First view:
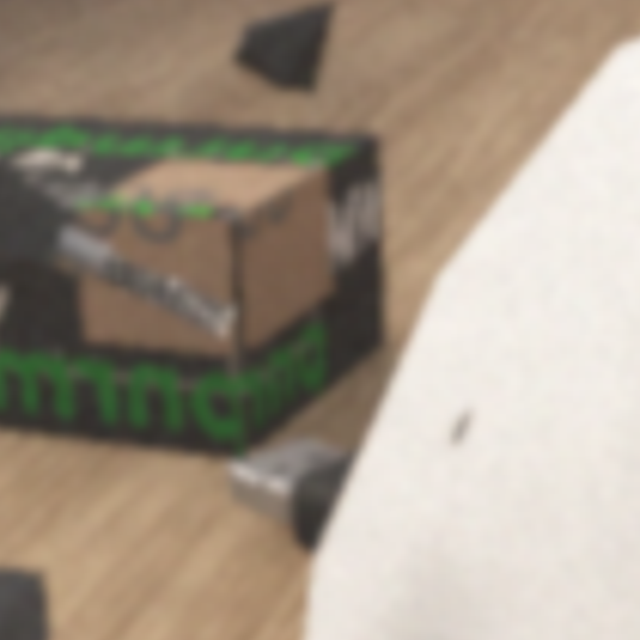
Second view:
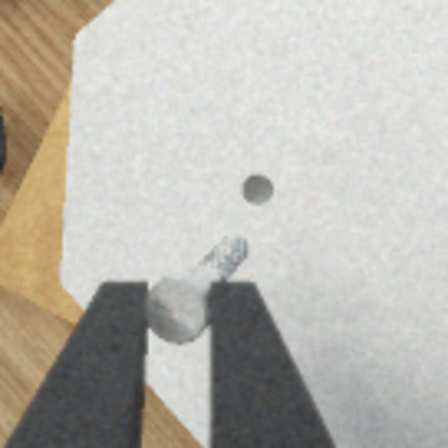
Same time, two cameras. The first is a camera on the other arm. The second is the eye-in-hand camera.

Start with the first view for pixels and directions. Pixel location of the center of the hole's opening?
(461, 427)
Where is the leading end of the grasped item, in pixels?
(226, 321)
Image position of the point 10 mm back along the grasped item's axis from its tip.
(109, 268)
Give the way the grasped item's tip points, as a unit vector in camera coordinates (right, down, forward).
[0.89, 0.41, 0.19]
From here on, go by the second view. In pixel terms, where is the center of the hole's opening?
(257, 189)
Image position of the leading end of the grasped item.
(234, 248)
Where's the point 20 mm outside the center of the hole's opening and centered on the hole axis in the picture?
(242, 239)
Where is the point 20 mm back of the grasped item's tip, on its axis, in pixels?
(175, 312)
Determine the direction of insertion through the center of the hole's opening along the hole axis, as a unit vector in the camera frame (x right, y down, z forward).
[0.13, -0.24, 0.96]
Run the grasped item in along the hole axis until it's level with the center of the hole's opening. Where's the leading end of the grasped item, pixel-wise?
(251, 194)
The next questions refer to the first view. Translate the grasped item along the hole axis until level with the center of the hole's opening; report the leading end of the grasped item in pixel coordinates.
(455, 435)
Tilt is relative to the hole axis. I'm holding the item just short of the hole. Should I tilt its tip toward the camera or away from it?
Away from the camera.
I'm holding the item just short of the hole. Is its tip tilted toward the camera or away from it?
Toward the camera.
